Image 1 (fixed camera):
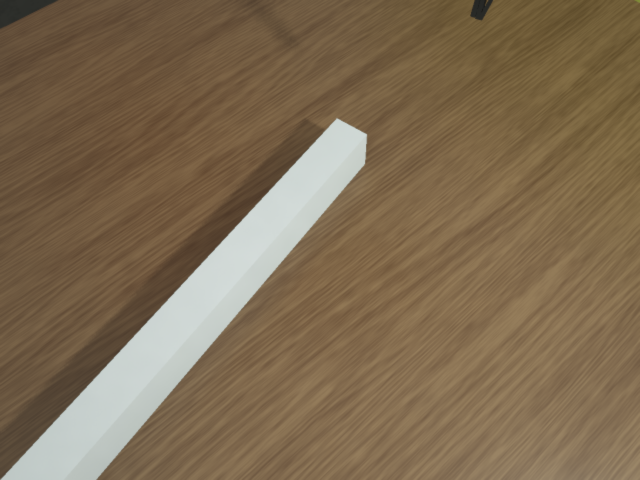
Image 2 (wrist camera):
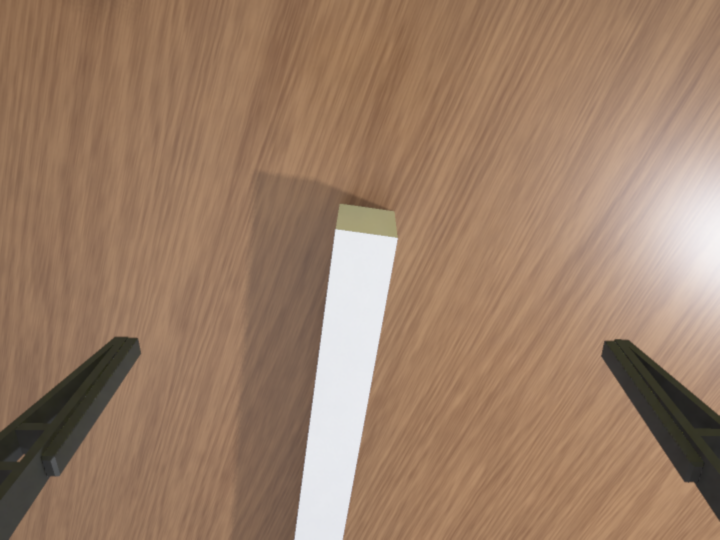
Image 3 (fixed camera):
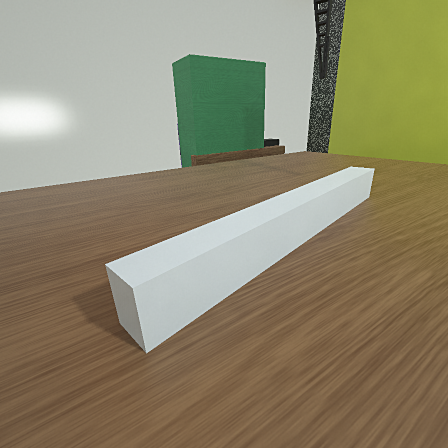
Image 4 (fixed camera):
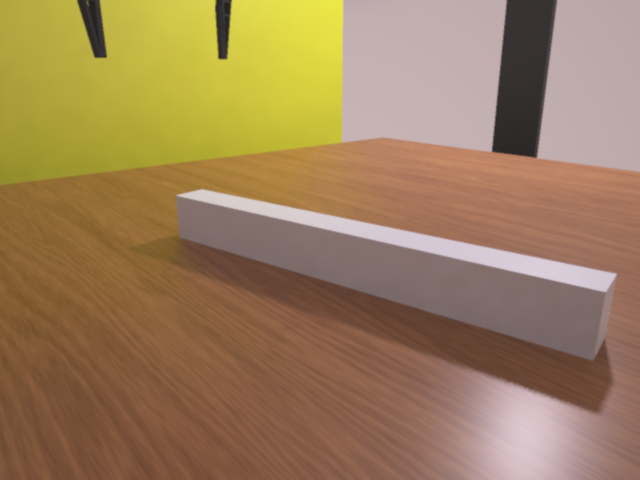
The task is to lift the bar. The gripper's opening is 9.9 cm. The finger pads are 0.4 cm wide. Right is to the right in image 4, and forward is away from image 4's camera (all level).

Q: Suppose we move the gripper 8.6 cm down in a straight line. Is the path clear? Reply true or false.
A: true
